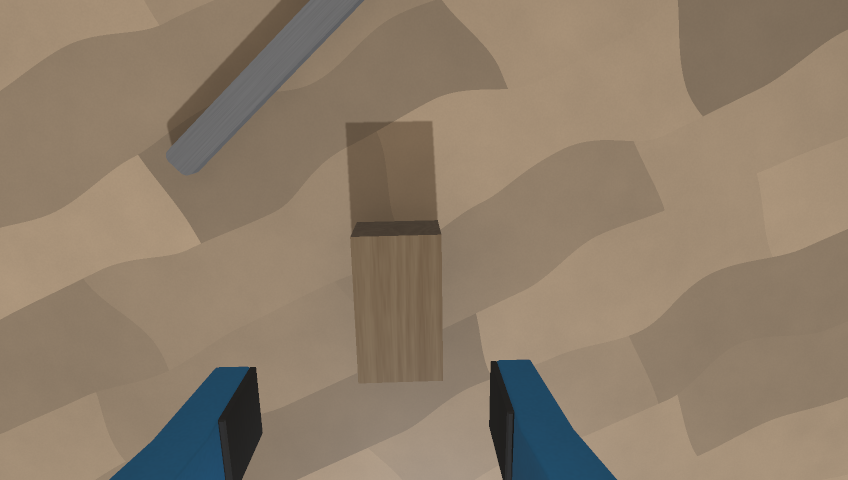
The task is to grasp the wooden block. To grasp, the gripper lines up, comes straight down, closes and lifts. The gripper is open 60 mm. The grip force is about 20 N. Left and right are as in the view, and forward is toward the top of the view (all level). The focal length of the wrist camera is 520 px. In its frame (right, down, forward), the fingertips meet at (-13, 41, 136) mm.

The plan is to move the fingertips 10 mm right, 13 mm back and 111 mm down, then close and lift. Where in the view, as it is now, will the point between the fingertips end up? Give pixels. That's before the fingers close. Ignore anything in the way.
(411, 295)

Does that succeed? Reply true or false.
true

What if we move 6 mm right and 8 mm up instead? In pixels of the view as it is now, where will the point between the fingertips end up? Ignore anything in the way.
(397, 413)

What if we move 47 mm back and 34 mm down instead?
(384, 465)
